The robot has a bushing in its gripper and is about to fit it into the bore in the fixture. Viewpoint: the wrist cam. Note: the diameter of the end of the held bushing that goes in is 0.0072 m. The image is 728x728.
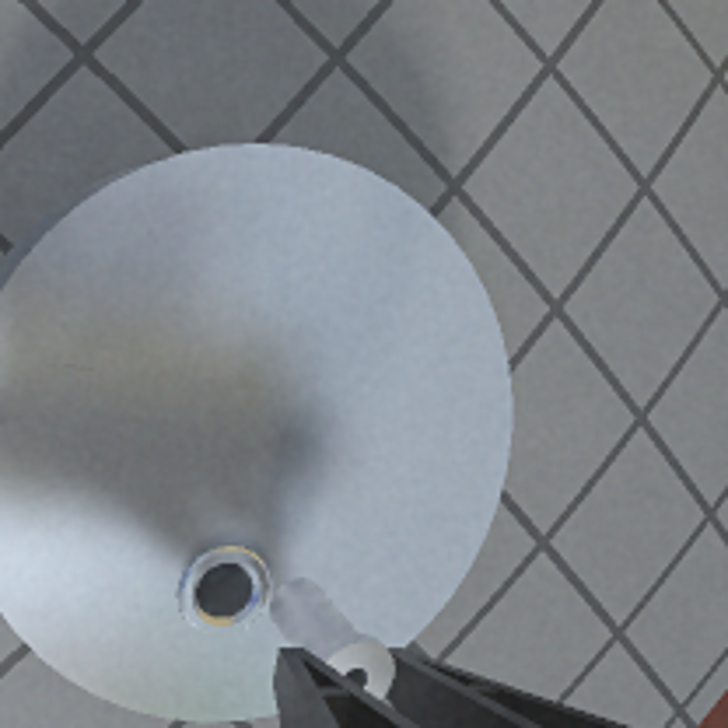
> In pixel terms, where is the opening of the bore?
(226, 592)

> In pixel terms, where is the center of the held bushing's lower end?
(296, 604)

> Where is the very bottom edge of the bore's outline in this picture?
(224, 620)

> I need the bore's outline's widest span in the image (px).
60 px

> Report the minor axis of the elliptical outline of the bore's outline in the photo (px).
52 px

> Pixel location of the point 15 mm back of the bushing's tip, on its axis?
(341, 664)

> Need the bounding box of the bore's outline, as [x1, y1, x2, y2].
[197, 564, 254, 620]

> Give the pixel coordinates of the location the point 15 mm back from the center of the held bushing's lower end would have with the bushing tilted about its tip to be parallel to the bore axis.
(340, 649)

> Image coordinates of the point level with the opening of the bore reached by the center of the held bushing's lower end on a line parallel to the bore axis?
(281, 588)

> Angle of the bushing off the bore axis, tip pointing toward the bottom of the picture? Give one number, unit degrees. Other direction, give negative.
-8

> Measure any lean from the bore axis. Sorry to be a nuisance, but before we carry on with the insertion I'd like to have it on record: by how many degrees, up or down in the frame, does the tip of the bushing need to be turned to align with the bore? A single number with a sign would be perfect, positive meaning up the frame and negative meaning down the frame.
-8°

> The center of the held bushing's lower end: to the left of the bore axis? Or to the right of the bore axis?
right

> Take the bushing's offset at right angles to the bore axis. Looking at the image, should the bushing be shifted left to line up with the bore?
Yes

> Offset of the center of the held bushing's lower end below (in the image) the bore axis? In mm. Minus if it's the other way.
0.0
